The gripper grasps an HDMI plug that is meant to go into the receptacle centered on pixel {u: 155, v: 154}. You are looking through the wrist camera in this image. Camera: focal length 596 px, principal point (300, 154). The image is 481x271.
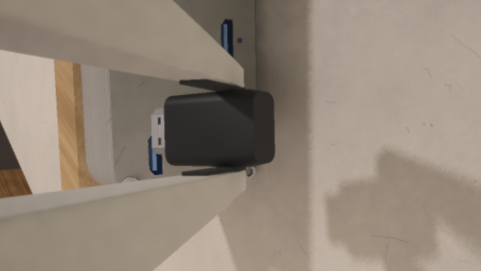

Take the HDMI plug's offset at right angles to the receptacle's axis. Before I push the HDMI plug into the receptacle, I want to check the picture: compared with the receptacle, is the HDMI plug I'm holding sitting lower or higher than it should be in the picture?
higher
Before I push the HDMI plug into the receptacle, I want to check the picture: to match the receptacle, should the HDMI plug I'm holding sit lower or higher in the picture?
lower
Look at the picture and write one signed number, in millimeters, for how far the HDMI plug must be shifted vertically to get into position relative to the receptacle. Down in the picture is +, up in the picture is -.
+7.1 mm
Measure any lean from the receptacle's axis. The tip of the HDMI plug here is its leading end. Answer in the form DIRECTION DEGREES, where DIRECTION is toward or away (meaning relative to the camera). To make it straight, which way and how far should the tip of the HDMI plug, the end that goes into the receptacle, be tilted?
away 9
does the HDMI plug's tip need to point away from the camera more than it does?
yes
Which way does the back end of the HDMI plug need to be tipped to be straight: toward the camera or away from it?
The back end needs to be tipped toward the camera.
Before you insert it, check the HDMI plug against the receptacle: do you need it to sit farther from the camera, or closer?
Farther
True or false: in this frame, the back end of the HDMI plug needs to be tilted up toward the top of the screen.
False
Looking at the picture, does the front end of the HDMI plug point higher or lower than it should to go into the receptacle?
lower
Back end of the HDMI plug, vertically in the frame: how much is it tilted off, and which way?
7°, up
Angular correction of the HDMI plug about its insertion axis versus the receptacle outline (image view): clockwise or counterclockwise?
counterclockwise
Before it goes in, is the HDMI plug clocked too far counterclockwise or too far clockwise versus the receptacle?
clockwise
